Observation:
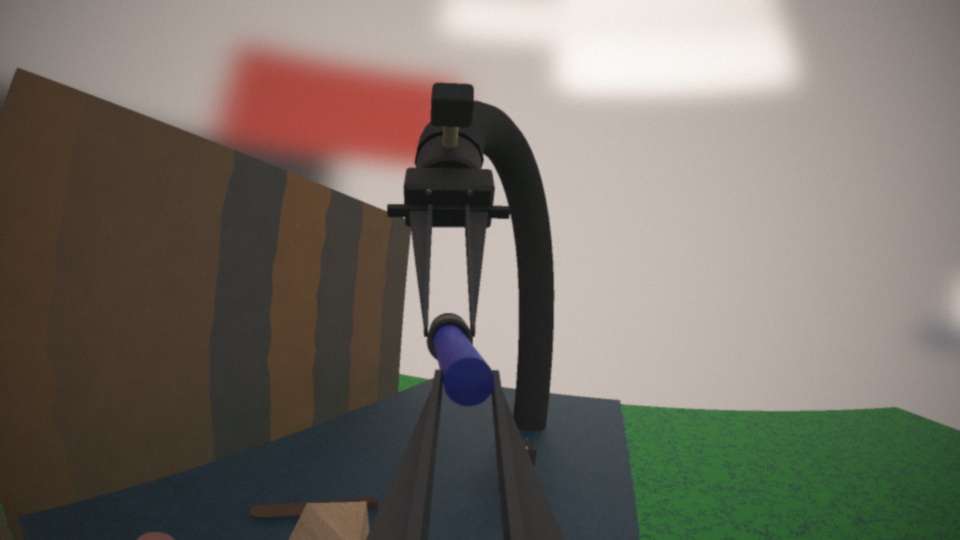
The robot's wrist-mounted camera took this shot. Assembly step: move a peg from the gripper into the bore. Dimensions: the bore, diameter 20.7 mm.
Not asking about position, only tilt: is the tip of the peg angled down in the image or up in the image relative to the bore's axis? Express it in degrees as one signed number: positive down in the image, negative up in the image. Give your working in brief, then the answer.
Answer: Tip at (449, 340)
50 mm back along its center line: (457, 358)
If it were straight, that would be at (451, 355)
The difference has a component of 2.6 px down in the image
At about 2.12 px/mm, that's 2.6 / 2.12 = 1.2 mm
Its tail end leans asin(1.2 / 50) = 1° that way, so its tip points up in the image
Final answer: -1
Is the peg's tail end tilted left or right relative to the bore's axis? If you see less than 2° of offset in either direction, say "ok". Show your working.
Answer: Tip at (449, 340)
50 mm back along its center line: (457, 358)
If it were straight, that would be at (451, 355)
The difference has a component of 6.2 px right
At about 2.17 px/mm, that's 6.2 / 2.17 = 2.9 mm
Its tail end leans asin(2.9 / 50) = 3° that way, so its tip points left
Final answer: right
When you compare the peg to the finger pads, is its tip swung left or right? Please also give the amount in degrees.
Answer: 7° left
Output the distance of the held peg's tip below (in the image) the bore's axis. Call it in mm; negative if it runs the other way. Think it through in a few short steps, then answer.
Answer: Tip at (449, 340), bore at (449, 341)
Gap along the axis ≈ 3.4 mm
Pushed straight in, it lands at (449, 340)
Its miss has a component of 1.2 px up in the image
Scale that way ≈ 1.67 px/mm
Offset = 1.2 / 1.67 = 0.7 mm
Final answer: -0.7
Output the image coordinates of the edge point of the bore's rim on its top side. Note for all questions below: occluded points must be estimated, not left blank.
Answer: (449, 324)
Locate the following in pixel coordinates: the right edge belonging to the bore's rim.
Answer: (467, 341)
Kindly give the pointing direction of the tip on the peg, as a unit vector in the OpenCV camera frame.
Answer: [-0.15, 0.01, 0.99]
